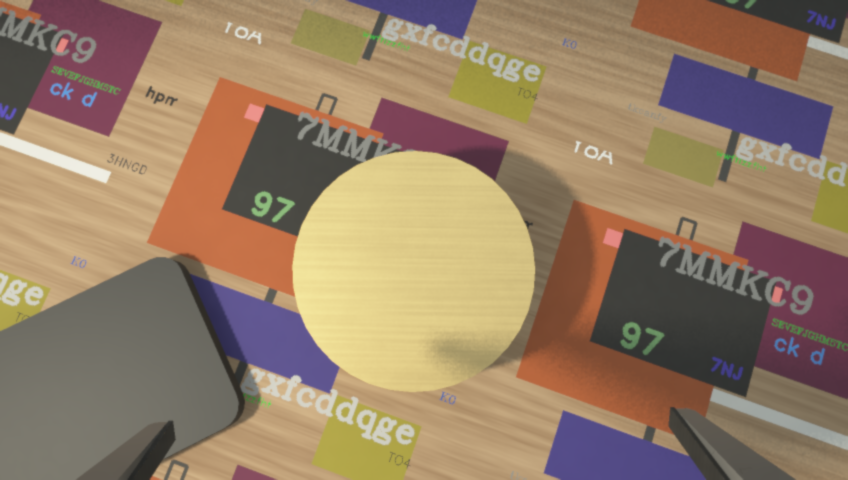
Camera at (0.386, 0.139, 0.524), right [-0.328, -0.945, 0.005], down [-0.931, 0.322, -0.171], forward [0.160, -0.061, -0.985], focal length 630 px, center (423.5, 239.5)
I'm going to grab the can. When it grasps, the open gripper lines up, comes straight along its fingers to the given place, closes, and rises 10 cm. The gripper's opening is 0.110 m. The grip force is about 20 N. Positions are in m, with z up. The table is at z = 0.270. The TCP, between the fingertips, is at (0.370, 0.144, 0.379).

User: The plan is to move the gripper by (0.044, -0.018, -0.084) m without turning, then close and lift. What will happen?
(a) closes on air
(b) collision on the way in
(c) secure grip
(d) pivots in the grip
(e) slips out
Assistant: c
